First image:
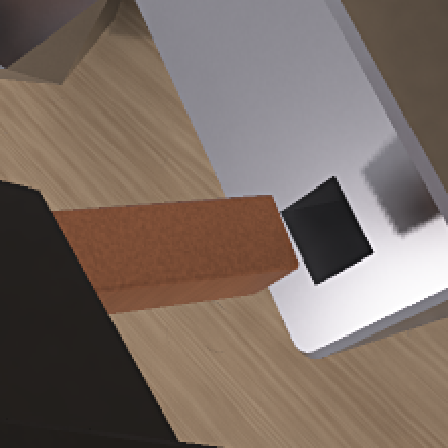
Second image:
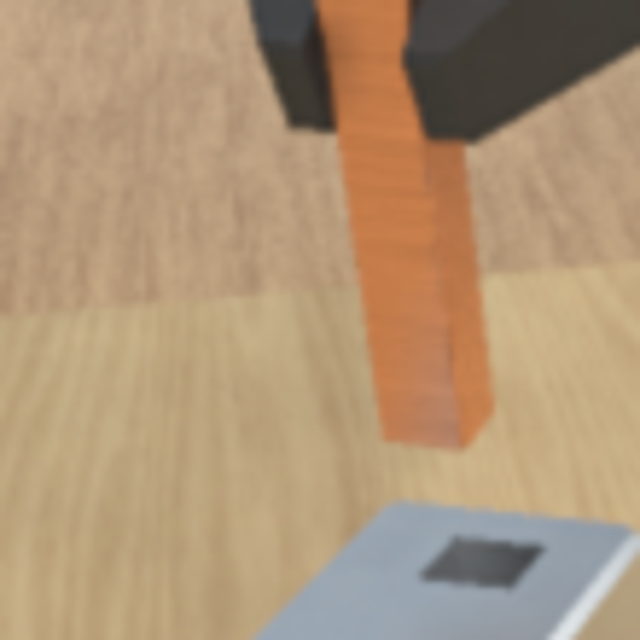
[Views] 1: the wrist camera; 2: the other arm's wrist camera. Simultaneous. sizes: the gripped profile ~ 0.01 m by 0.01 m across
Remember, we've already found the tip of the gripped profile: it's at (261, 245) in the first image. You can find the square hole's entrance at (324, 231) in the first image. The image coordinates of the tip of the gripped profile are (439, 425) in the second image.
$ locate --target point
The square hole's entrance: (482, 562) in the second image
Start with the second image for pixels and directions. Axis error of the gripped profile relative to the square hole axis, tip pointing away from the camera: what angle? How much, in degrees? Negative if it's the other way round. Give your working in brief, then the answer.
If it were straight, the gripped profile would be seen about 68° from end-on
It's seen about 61° from end-on
Its tail end leans 68 - 61 = 7° toward the camera, so its tip points away from the camera
So: +7
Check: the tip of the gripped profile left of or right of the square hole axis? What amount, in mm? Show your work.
Tip at (439, 425), square hole at (482, 562)
Gap along the axis ≈ 16.2 mm
Pushed straight in, it lands at (455, 556)
Its miss has a component of 26.0 px left
Scale that way ≈ 8.76 px/mm
Offset = 26.0 / 8.76 = 3.0 mm
So: Left, 3.0 mm
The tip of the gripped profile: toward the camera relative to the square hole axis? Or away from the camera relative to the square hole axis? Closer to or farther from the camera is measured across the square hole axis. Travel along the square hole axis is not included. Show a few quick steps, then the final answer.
The second image: tip at (439, 425), square hole at (482, 562)
The first image: tip at (261, 245), square hole at (324, 231)
Let g be the gap along the axis, d the offset away from the second image's camera, and s the offset to the right in the second image
s ≈ -3.0 mm
In the second image it looks 15.7 mm out along the axis: 0.9 g + 0.43 d = 15.7
In the first image it looks 7.9 mm out along the axis: 0.66 g - 0.48 d + 0.58 s = 7.9
Solving: g = 16.3 mm, d = 2.4 mm
So: Away
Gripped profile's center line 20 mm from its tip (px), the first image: (129, 259)
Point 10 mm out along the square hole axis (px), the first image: (274, 242)
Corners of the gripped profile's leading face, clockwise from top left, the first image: (225, 225), (270, 192), (300, 266), (251, 296)
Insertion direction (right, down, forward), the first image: [0.84, -0.11, 0.53]
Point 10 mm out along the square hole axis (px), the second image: (473, 482)
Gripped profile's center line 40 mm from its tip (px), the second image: (392, 75)
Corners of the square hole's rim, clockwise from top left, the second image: (455, 536), (548, 546), (511, 589), (415, 579)
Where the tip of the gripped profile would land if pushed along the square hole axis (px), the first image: (346, 226)
